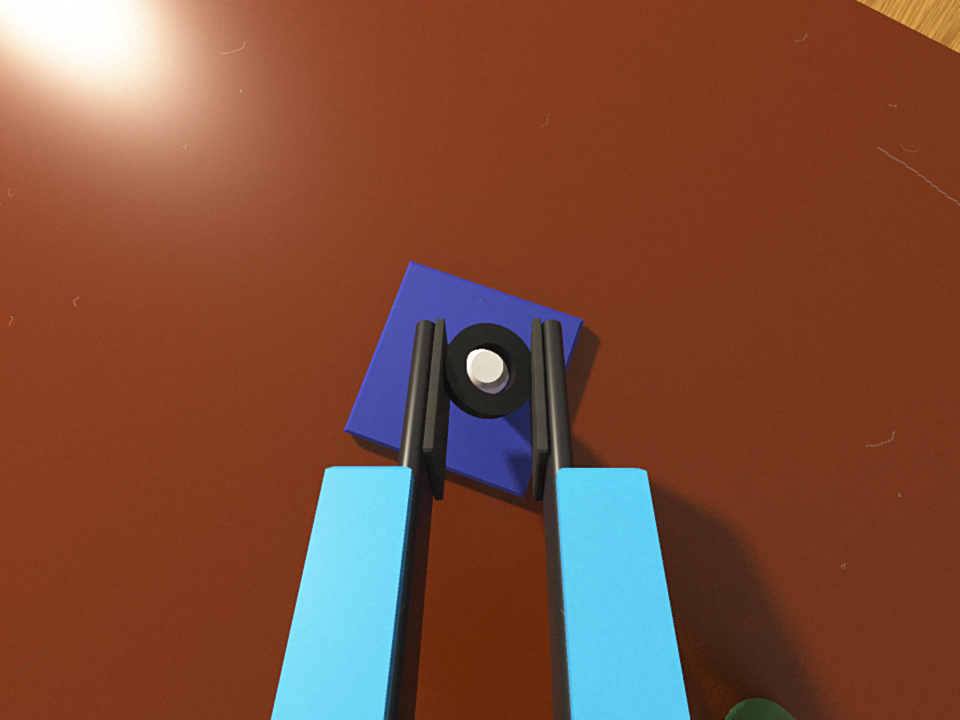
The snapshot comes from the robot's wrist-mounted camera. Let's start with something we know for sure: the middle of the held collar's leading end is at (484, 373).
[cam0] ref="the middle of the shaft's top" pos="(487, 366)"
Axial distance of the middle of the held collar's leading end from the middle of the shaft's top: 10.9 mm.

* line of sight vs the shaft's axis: 8.0 degrees
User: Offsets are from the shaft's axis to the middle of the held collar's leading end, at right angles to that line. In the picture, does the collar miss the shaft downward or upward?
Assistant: It misses downward in the picture.
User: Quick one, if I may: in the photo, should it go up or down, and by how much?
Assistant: Up, 3 mm
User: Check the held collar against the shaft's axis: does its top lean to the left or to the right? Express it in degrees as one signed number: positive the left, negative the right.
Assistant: -21.0
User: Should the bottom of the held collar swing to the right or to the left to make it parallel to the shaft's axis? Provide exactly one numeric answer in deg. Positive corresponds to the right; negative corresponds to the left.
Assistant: 21.0
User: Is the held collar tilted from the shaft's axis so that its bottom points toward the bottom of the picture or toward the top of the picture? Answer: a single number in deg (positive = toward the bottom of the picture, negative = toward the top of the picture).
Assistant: 9.3
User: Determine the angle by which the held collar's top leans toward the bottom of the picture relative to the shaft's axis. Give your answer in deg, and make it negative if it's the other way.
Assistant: -9.3
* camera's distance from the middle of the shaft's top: 13.2 cm
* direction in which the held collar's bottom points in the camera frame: [-0.33, 0.30, 0.90]
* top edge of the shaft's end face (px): (487, 350)
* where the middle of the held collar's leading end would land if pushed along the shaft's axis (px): (486, 379)
